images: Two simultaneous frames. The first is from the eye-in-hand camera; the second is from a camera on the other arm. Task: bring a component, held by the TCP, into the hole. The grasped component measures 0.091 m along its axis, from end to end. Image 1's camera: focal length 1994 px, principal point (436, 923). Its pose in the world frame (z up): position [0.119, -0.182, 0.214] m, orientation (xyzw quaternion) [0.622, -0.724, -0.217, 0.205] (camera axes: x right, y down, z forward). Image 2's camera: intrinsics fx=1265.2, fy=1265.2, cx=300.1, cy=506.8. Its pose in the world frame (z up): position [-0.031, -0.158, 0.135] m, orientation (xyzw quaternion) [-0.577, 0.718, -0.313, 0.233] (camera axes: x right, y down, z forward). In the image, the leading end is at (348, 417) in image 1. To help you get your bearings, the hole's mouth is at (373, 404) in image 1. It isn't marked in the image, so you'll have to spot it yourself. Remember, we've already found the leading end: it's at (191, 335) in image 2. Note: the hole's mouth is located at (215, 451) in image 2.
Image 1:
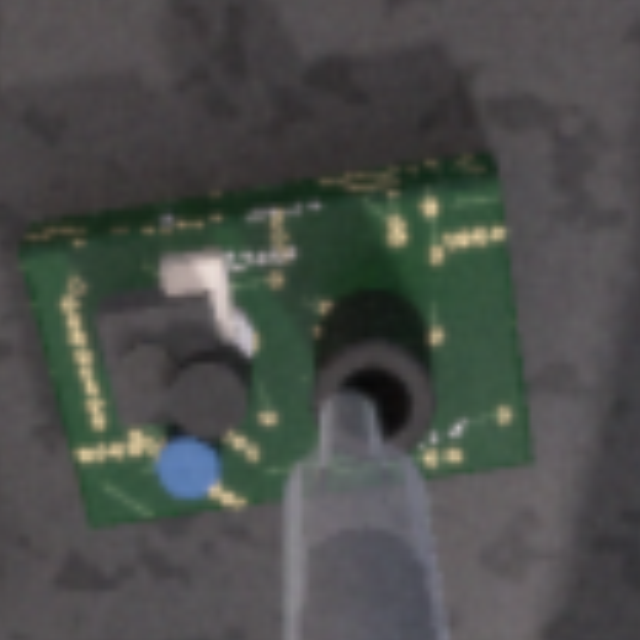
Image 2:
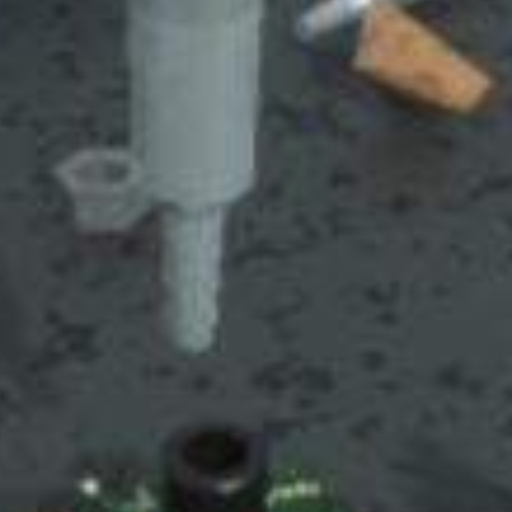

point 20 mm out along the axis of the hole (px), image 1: (373, 499)
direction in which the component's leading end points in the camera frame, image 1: [-0.07, -0.57, 0.82]
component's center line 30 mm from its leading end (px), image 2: (194, 18)
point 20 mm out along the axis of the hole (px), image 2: (210, 279)
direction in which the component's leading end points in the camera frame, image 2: [-0.07, 0.72, 0.69]
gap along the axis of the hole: 11.6 mm
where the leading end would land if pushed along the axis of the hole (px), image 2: (195, 430)
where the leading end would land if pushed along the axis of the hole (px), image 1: (349, 366)
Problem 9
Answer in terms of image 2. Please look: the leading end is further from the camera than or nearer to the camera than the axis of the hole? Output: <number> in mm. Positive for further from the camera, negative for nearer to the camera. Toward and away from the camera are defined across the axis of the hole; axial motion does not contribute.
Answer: 3.3
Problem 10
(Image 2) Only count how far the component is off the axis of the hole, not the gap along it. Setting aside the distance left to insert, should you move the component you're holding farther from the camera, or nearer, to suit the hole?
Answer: Nearer
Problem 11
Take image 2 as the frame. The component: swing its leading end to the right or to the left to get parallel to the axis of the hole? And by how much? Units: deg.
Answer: right, 2 degrees
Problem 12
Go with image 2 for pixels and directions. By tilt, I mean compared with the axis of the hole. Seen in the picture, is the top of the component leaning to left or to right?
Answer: right
